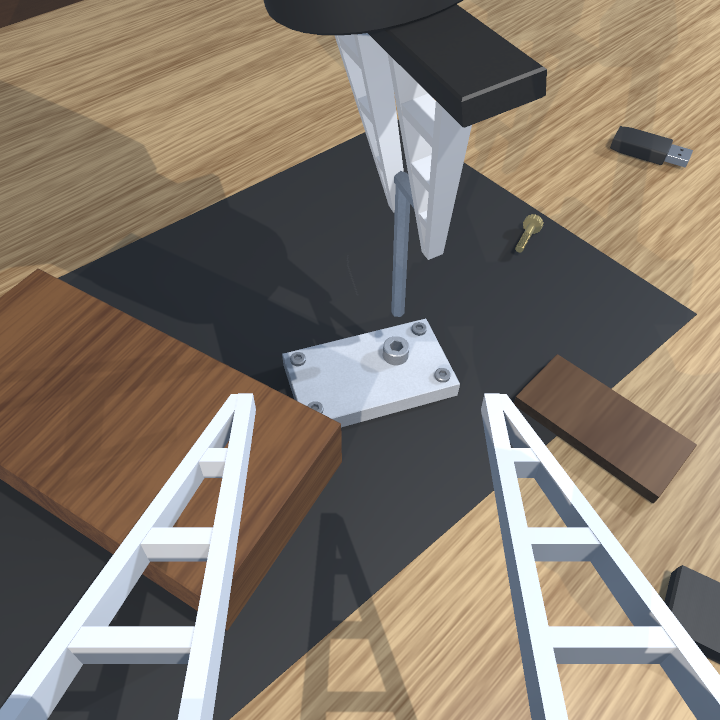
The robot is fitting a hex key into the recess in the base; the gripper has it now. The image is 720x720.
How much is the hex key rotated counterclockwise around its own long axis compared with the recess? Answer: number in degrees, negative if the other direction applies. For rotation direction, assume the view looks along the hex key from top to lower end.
2

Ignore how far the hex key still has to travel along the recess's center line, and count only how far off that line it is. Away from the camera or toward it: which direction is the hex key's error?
Away from the camera.

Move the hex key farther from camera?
No

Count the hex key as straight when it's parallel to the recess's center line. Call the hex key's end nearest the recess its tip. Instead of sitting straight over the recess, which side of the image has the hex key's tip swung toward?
Right

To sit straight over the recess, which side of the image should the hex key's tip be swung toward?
Left

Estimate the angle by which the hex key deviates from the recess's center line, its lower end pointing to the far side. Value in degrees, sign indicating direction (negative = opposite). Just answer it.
-5

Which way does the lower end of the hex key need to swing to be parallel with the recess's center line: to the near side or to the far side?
Far side

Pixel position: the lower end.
(397, 313)

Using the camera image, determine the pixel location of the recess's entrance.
(396, 345)

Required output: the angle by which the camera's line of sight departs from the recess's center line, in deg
39°

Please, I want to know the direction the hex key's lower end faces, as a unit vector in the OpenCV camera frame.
[0.01, 0.68, 0.74]

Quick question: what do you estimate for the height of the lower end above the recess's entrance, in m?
0.014 m

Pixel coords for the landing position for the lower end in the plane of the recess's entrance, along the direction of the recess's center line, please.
(395, 335)

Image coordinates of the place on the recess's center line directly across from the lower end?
(398, 323)
